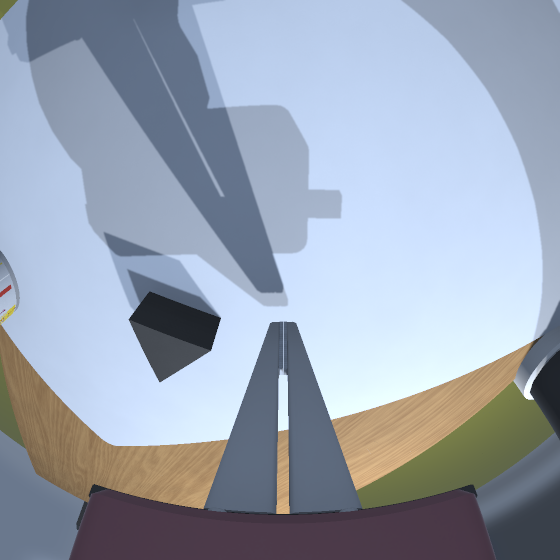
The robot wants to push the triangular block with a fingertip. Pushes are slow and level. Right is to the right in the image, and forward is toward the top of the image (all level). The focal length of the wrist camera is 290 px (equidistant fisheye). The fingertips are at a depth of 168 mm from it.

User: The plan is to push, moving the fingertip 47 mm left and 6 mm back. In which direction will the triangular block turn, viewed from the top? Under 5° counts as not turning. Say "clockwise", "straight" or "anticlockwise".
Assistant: straight

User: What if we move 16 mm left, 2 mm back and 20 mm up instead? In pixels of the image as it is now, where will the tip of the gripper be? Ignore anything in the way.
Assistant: (253, 349)

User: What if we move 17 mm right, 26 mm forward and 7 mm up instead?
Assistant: (316, 291)

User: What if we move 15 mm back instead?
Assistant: (283, 343)
